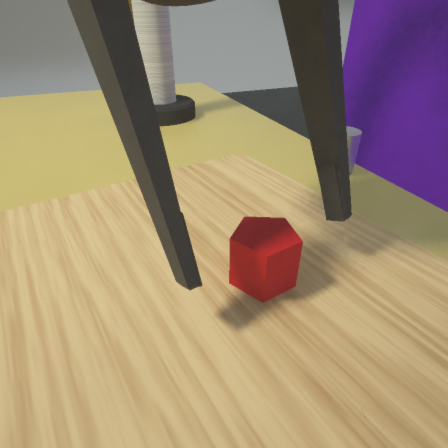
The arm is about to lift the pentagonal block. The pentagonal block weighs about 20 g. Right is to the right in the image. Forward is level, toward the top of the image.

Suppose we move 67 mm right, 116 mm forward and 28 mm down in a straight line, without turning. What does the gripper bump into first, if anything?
The pentagonal block
